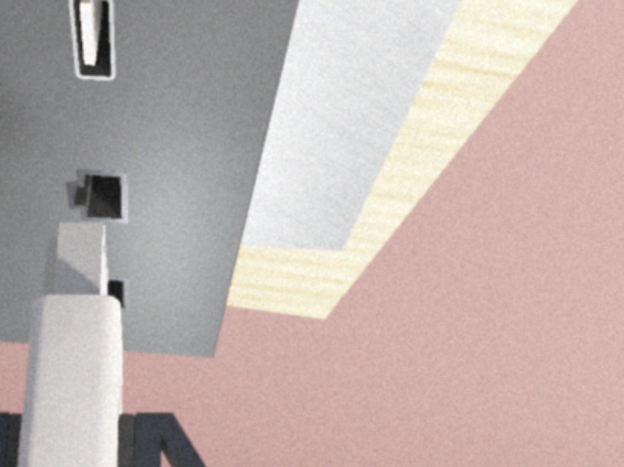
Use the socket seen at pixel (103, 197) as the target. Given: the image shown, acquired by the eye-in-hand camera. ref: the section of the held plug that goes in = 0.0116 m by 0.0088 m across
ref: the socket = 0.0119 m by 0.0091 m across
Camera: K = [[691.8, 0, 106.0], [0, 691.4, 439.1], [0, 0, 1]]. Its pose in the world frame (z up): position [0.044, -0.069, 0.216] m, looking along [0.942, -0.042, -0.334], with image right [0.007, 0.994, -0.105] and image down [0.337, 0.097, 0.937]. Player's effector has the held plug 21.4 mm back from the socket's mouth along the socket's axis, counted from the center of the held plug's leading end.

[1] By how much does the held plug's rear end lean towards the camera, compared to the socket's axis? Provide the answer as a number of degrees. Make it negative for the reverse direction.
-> 6

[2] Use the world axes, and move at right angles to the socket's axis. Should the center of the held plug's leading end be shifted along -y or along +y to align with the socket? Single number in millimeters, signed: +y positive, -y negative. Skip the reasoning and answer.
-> 0.5

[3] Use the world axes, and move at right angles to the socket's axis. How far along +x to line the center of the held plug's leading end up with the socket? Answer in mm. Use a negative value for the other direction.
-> 14.5

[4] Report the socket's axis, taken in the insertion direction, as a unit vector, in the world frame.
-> [0.00, 0.00, -1.00]

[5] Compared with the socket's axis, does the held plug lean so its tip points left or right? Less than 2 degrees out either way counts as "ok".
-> left

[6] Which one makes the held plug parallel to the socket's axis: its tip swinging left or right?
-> right

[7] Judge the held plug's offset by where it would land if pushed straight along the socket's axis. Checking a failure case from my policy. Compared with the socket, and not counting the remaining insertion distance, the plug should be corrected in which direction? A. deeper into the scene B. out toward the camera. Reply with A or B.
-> A

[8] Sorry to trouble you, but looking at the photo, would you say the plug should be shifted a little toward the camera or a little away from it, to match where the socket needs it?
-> away

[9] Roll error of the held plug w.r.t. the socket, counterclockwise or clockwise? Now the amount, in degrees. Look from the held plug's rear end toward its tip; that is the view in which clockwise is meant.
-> counterclockwise, 1 degree

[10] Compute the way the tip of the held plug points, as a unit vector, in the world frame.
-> [0.09, -0.08, -0.99]
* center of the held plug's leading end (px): [84, 248]
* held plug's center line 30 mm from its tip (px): [74, 420]
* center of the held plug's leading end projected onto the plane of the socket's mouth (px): [99, 139]
